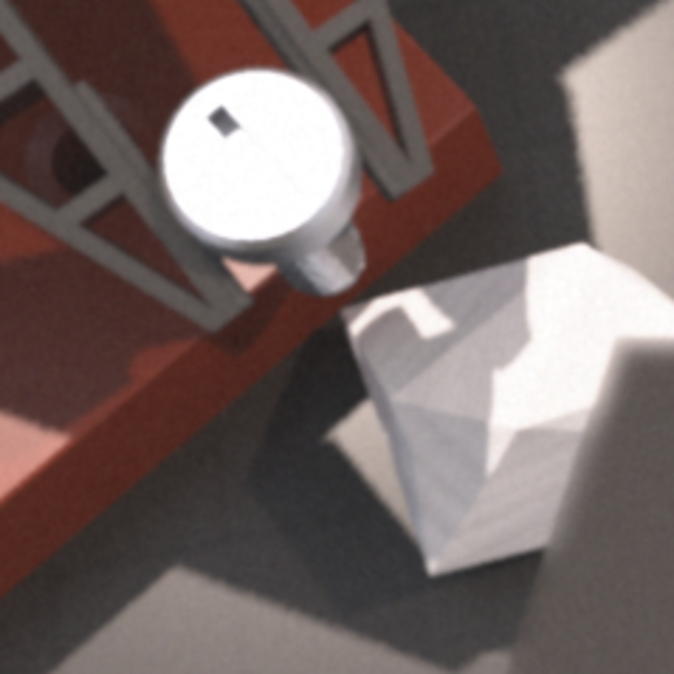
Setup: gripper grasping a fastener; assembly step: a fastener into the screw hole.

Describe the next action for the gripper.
Swing the fastener's rear end 3 degrees to the left and 3 degrees toward the top of the picture, pivoting on its leading end. Shift the fastener 24.3 mm to the left and 12.1 mm toward the top of the picture. Then guide it straight in.
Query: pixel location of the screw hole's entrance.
(89, 151)
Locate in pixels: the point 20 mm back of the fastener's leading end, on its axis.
(281, 195)
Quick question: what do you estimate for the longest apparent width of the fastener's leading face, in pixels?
84
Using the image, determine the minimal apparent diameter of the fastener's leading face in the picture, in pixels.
78
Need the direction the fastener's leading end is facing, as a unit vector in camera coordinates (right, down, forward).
[-0.03, 0.27, 0.96]
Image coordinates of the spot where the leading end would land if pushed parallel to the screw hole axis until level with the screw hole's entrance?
(332, 270)
